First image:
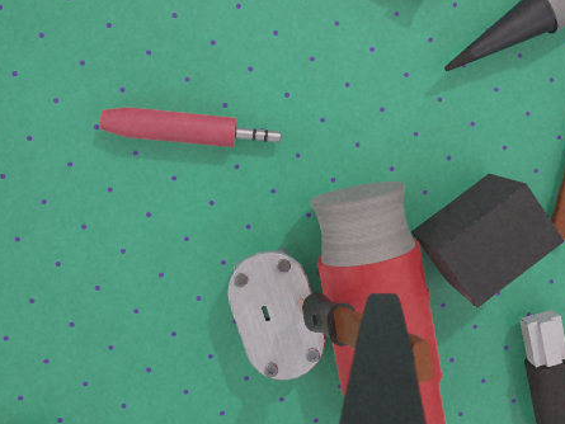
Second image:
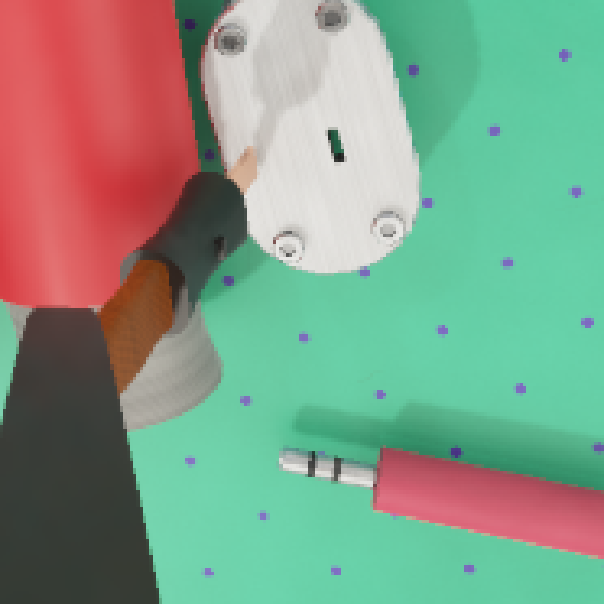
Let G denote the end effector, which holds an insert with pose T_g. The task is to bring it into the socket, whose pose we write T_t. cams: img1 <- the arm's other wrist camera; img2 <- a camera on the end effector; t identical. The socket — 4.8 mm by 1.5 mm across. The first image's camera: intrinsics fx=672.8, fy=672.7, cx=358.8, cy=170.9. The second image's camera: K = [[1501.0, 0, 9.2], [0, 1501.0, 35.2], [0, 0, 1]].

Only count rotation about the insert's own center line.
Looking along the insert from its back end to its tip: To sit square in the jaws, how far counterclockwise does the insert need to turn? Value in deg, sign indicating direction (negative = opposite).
-3
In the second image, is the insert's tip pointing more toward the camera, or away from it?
Away
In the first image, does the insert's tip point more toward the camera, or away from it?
Away
